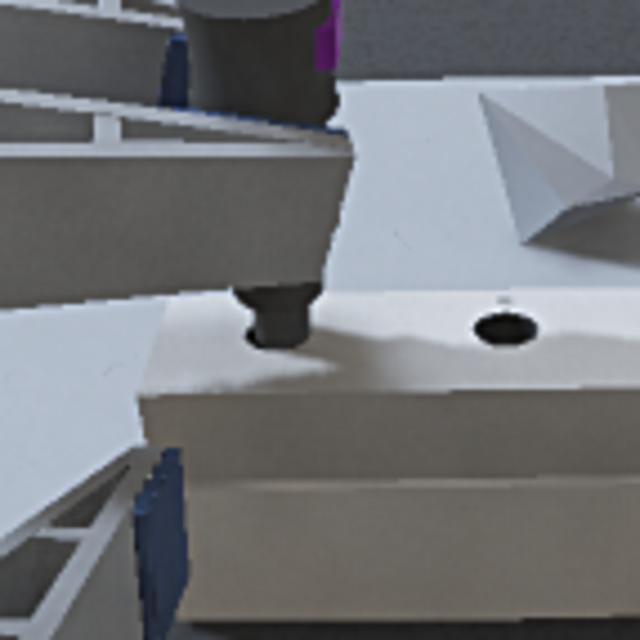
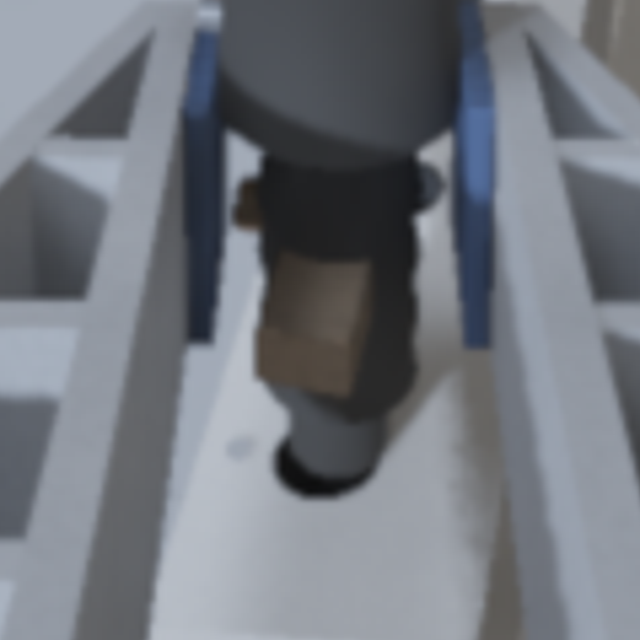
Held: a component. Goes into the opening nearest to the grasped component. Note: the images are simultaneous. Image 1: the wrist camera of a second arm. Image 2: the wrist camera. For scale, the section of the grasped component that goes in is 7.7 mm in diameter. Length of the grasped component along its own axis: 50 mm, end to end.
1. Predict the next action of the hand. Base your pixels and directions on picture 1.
Swing the component's top 9° farther from the camera, pivoting on its tip. Move the component 0.1 cm left and 0.1 cm farther from the camera. Then push it straight in.
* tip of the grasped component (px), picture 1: (283, 332)
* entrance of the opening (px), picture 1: (276, 333)
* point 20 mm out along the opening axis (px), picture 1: (262, 197)
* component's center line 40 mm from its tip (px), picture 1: (260, 65)
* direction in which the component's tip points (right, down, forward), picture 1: [0.00, 0.73, 0.68]
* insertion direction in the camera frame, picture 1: [0.03, 0.83, 0.56]
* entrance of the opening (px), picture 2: (327, 456)
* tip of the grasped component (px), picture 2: (338, 440)
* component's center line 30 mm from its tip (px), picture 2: (339, 137)
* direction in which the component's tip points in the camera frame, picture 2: [0.01, 0.84, 0.54]
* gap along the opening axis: 0.1 cm
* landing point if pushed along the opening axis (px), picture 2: (340, 446)
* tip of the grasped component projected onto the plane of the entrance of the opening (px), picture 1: (283, 336)
